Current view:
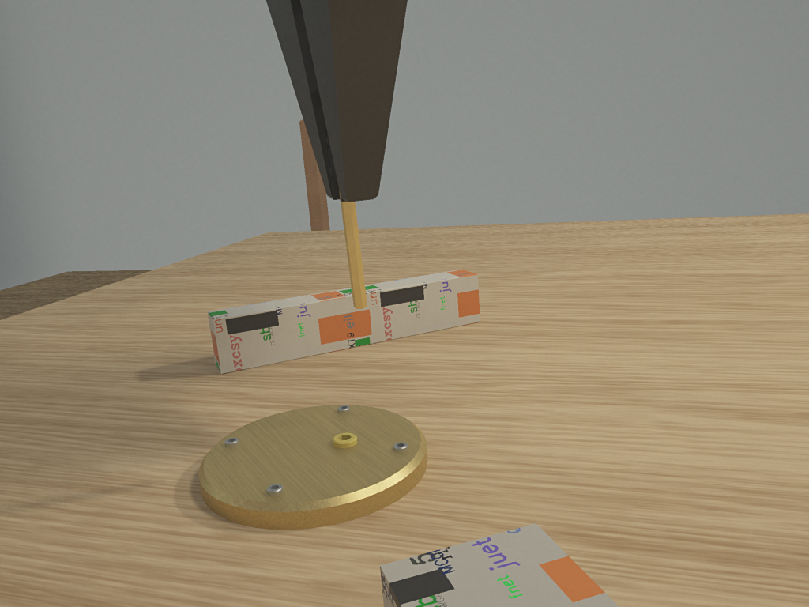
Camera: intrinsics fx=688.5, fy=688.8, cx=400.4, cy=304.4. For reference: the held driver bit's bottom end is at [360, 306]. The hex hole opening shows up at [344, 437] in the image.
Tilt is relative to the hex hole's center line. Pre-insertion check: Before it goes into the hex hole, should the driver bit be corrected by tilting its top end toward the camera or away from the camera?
Its top end should be tilted 11° away from the camera.
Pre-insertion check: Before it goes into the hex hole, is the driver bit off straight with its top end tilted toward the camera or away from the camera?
Its top end is tilted 11° toward the camera.
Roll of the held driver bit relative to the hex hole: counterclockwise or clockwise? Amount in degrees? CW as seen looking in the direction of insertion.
Unclear from this view: probably between 16° clockwise and 18° counterclockwise. I'd look again from closer, or from another side.
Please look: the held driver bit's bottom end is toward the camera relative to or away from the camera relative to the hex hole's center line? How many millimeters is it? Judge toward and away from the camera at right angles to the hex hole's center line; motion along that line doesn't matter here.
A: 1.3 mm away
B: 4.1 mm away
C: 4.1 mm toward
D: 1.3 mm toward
B
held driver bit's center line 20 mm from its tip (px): [353, 249]
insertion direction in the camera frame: [0.08, 0.97, 0.24]
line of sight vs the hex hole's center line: 66°
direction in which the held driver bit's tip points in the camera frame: [0.09, 0.90, 0.42]
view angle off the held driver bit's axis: 66°
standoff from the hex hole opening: 43.2 mm
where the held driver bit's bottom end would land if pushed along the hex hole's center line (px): [372, 429]
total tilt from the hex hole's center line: 11°
